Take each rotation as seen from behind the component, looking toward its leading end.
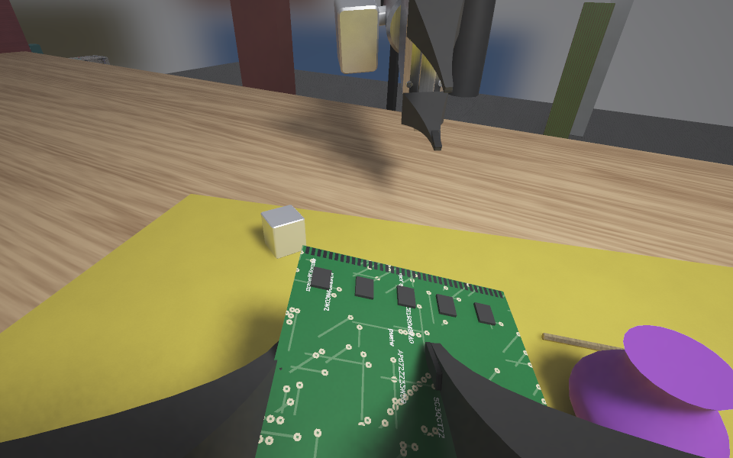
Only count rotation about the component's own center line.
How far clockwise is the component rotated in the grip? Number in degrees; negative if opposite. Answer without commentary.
15

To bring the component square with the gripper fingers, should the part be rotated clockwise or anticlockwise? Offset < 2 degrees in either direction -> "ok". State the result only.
anticlockwise
